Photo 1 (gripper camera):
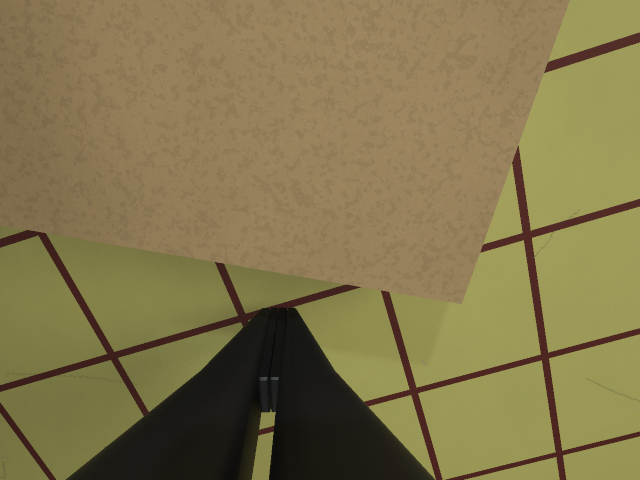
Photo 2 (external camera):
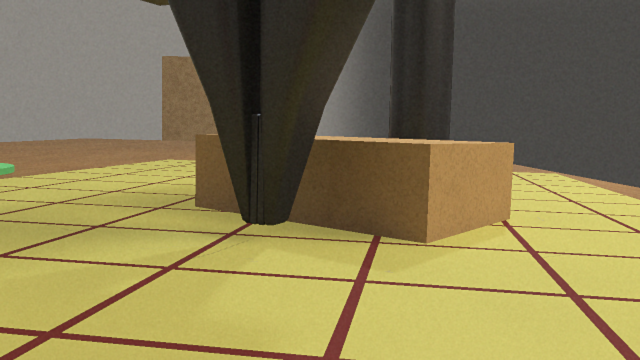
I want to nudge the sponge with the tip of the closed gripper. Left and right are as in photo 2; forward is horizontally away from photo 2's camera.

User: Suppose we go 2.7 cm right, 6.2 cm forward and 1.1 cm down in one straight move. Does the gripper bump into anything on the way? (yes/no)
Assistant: yes
